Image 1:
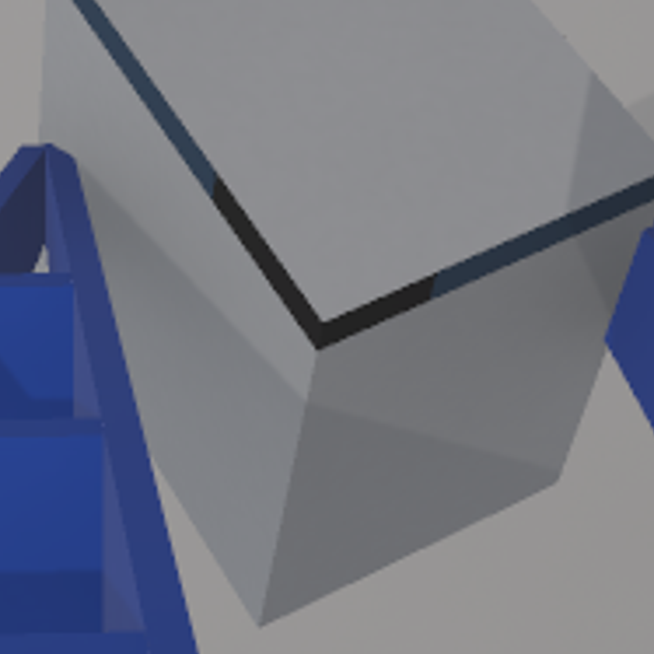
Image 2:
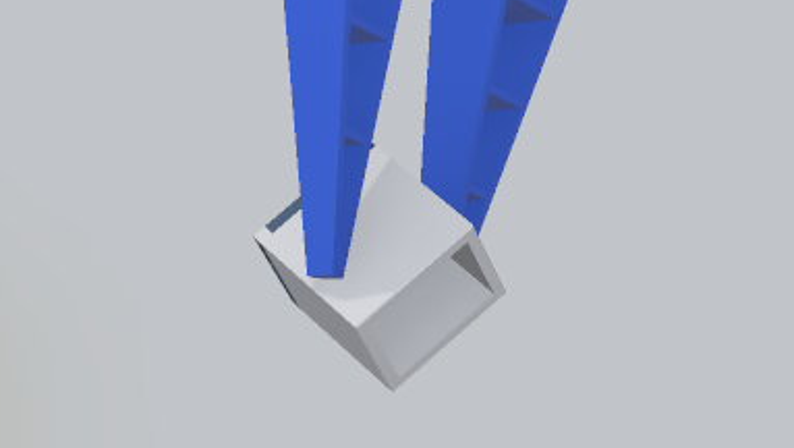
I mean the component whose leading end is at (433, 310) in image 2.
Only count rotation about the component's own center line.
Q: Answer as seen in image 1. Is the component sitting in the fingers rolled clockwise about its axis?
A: no

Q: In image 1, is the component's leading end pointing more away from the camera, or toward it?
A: away

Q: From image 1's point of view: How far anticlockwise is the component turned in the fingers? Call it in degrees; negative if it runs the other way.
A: 25
